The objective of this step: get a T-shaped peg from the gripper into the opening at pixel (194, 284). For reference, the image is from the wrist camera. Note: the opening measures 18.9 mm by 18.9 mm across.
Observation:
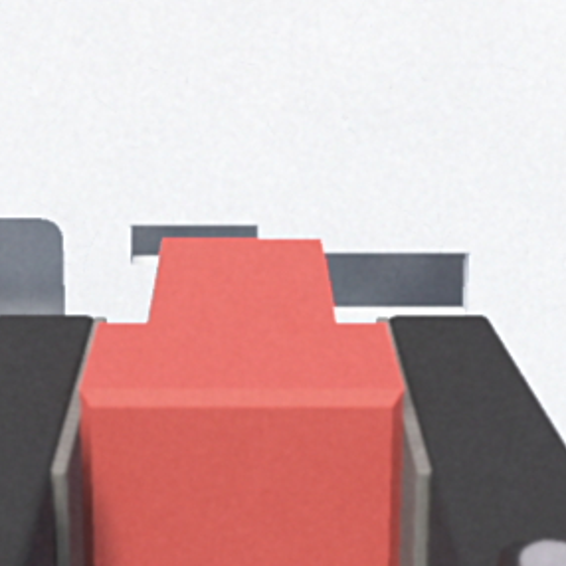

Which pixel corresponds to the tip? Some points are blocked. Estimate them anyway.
(241, 308)
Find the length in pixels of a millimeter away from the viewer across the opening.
6.3
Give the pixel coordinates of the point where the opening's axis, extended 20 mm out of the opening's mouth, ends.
(188, 346)
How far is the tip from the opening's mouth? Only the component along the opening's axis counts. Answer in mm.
34.4 mm
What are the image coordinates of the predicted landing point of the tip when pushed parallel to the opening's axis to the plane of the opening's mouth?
(241, 209)
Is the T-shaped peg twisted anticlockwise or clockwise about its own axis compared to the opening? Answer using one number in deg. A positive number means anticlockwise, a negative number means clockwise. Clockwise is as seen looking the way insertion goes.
0.0
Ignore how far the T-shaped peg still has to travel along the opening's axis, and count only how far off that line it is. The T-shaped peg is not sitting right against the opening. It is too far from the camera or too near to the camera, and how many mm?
Too near to the camera, by 12.1 mm.
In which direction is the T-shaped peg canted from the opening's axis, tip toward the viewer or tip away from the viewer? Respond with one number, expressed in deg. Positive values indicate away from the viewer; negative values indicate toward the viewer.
0.0
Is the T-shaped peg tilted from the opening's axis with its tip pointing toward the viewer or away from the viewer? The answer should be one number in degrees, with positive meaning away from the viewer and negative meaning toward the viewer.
0.0
